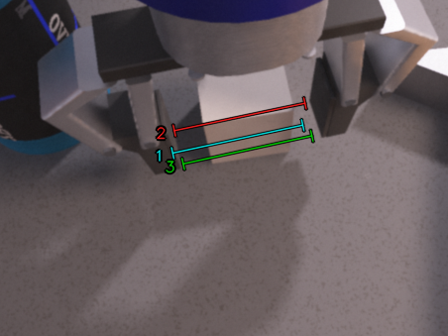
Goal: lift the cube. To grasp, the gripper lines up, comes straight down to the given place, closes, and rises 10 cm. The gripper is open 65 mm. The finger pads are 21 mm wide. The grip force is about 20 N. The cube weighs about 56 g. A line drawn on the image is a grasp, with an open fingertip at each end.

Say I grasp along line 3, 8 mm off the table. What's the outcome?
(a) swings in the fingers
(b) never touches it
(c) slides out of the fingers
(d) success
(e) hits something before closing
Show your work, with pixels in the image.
Open fingertips: (183, 163) and (311, 135)
Way in: clear.
The fingers overlap it by 32 mm from their tips.
Width at the pads: 39 mm
Once gripped, the pads press on it head-on.
Weight: about 56 g
Center of mass: (243, 103), 17 mm horizontally from the middle of where it's gripped
The pads can hold that.
Answer: d
